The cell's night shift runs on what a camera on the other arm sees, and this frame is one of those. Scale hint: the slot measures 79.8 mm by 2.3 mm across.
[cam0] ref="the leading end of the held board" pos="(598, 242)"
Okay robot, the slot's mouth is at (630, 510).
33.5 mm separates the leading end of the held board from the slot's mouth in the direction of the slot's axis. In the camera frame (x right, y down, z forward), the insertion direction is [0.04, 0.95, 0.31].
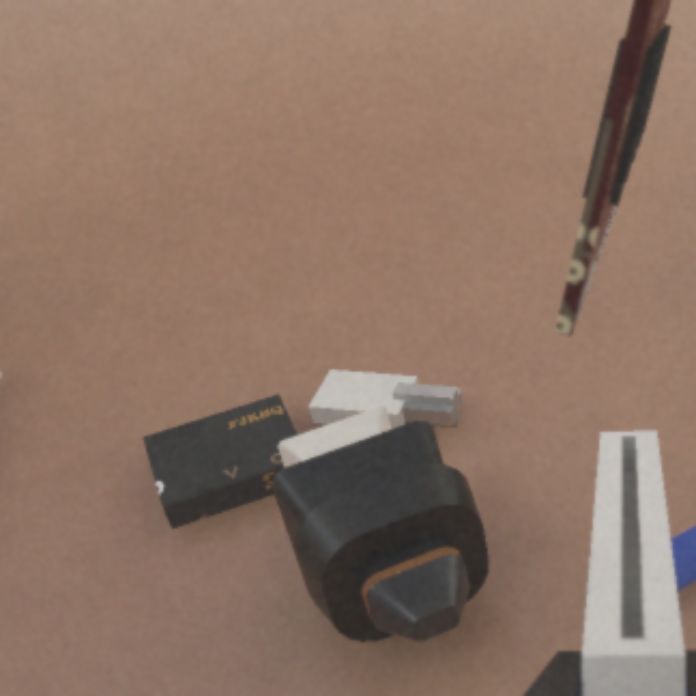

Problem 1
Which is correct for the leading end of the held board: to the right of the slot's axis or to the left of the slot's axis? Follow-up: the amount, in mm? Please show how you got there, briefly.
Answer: Leading end at (598, 242), slot at (630, 510)
Gap along the axis ≈ 33.5 mm
Pushed straight in, it lands at (604, 501)
Its miss has a component of 25.9 px left
Scale that way ≈ 7.63 px/mm
Offset = 25.9 / 7.63 = 3.4 mm
Answer: 3.4 mm left
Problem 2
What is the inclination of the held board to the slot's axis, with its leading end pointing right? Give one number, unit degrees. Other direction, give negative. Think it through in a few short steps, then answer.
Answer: Leading end at (598, 242)
20 mm back along its center line: (639, 73)
If it were straight, that would be at (593, 68)
The difference has a component of 45.7 px right
At about 8.59 px/mm, that's 45.7 / 8.59 = 5.3 mm
Its tail end leans asin(5.3 / 20) = 15° that way, so its leading end points left
Answer: -15
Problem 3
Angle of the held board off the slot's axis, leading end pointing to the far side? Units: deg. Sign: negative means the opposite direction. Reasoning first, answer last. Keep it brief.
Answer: If it were straight, the held board would be seen about 86° from end-on
It's seen about 77° from end-on
Its tail end leans 86 - 77 = 9° to the near side, so its leading end points to the far side
Answer: 9
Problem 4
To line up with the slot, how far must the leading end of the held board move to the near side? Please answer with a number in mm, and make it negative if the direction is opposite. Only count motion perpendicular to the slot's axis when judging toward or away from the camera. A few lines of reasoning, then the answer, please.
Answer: Leading end at (598, 242), slot at (630, 510)
Gap along the axis ≈ 33.5 mm
Pushed straight in, it lands at (604, 501)
Its miss has a component of 9.3 px to the far side
Scale that way ≈ 2.29 px/mm
Offset = 9.3 / 2.29 = 4.1 mm
Answer: 4.1
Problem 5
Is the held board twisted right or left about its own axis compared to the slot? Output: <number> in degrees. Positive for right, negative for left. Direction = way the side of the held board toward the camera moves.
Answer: -3
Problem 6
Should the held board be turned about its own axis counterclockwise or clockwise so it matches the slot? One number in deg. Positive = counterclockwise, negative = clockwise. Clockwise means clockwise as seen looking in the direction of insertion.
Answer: 3
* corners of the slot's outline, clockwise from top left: (621, 438), (635, 437), (644, 634), (620, 634)
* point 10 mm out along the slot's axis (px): (629, 435)
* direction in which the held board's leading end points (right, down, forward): [-0.23, 0.86, 0.45]
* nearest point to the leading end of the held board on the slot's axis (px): (626, 244)
